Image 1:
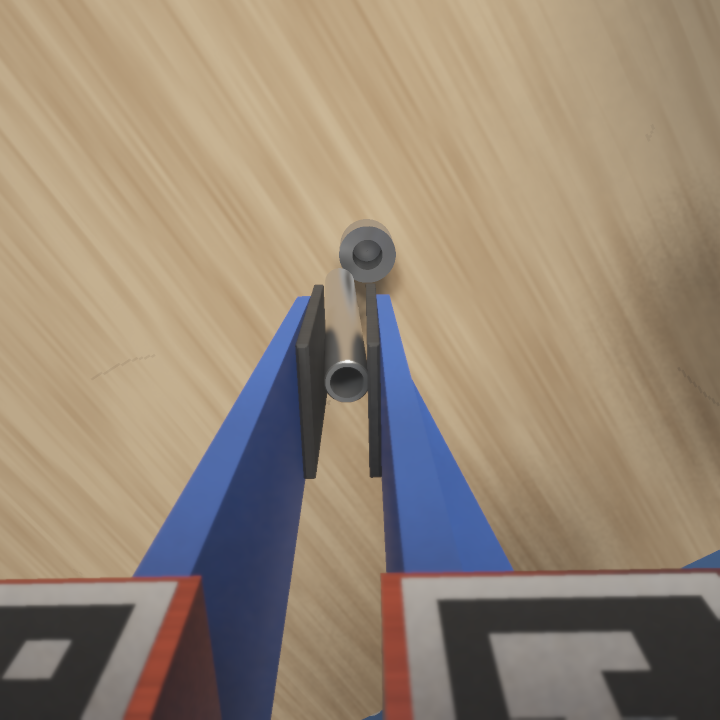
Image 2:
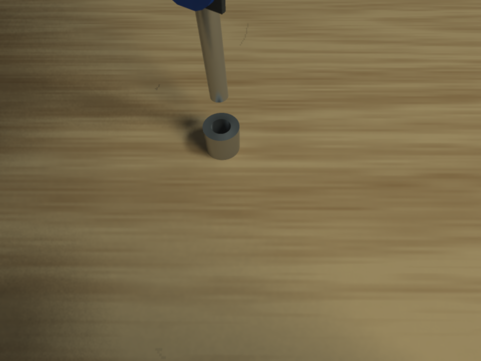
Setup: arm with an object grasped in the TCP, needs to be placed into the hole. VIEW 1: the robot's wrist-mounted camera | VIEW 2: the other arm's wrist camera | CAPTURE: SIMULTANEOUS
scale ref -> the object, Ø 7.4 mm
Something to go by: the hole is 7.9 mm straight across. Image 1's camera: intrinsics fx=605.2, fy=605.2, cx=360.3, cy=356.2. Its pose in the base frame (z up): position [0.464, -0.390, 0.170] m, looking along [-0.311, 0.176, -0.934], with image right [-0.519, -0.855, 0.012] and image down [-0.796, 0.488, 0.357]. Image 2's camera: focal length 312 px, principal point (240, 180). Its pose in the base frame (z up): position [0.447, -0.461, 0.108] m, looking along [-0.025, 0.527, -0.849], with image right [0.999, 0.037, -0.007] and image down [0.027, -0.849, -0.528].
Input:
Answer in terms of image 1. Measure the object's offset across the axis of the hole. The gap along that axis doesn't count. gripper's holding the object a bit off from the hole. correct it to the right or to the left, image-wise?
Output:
to the right
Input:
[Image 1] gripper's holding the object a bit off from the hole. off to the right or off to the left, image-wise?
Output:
to the left
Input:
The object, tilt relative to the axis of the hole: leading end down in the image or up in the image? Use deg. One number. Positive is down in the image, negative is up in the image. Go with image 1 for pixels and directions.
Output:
-1.1
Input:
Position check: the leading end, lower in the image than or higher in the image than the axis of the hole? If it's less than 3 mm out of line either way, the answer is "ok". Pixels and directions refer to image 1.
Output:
Lower
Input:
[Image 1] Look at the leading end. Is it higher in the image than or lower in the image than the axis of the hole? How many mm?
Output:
Lower, 5.4 mm
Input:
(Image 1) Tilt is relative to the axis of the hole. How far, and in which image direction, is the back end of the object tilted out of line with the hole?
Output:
2.3° to the right
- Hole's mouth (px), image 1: (367, 254)
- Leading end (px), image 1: (339, 282)
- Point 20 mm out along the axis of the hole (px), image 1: (369, 272)
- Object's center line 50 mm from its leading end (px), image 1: (345, 356)
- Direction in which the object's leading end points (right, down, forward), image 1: [-0.05, -0.37, 0.93]
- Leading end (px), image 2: (219, 95)
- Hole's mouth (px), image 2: (221, 126)
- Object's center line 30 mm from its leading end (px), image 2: (209, 24)
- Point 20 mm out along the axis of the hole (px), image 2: (217, 87)
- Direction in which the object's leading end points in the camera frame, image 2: [0.05, 0.51, 0.86]
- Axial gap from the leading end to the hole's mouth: 7.8 mm
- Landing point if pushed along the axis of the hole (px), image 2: (220, 110)
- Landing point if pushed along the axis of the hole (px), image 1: (340, 275)
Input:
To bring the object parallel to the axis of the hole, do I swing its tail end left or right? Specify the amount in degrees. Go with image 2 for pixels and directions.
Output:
Right, 2.3°
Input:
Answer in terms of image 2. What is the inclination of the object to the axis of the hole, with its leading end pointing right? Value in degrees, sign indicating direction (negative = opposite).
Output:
2.3
